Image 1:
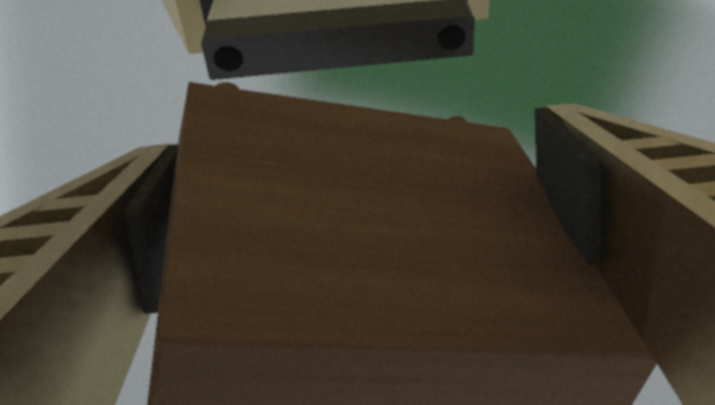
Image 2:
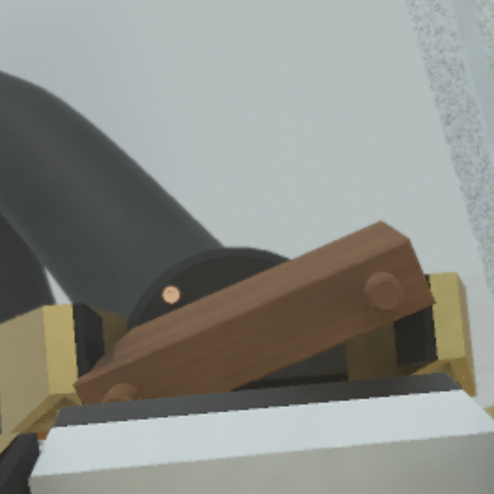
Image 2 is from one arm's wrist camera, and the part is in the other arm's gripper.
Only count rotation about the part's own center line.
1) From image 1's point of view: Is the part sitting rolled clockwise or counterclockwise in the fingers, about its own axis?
Clockwise
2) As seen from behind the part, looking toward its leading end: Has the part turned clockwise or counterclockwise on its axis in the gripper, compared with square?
Clockwise
